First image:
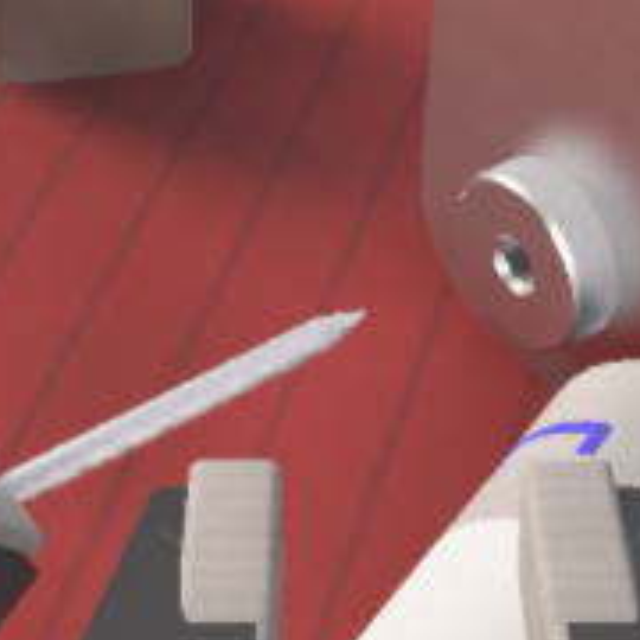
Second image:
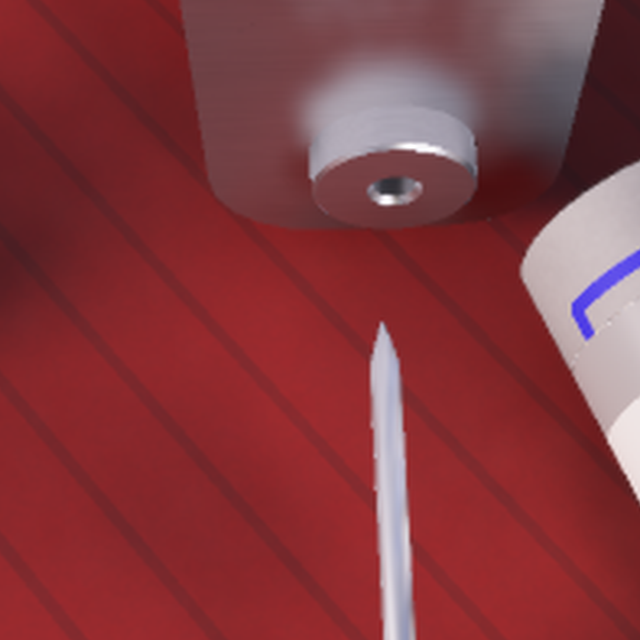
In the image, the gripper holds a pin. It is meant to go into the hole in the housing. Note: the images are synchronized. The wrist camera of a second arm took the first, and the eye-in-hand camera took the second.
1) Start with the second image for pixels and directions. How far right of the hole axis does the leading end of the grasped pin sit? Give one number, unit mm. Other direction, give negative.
-1.9
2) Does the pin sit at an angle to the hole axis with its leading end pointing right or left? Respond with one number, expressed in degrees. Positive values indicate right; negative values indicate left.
0
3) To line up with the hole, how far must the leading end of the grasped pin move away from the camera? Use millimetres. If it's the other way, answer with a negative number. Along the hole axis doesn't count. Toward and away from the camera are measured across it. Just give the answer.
0.4
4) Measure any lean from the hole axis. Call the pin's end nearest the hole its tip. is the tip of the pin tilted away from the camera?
no
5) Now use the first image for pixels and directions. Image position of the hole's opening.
(513, 264)
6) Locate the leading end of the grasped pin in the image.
(363, 313)
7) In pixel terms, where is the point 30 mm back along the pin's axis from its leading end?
(43, 475)
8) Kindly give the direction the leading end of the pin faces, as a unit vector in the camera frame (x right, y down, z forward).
[0.82, -0.37, 0.44]
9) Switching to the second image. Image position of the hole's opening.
(394, 191)
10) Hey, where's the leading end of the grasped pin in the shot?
(382, 323)
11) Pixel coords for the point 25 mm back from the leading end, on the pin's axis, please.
(396, 582)
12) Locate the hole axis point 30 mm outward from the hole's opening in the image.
(411, 480)
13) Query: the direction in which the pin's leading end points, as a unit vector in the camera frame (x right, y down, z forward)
[-0.04, -0.94, 0.33]
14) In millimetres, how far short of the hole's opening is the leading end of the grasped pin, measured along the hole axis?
14.4 mm
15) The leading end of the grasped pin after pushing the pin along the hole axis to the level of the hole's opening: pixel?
(375, 190)
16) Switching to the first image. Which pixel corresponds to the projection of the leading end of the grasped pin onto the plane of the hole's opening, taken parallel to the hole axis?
(499, 249)
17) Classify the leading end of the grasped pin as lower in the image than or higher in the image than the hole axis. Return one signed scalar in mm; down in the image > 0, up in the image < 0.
-1.7
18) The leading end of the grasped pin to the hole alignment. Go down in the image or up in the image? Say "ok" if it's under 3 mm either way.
ok
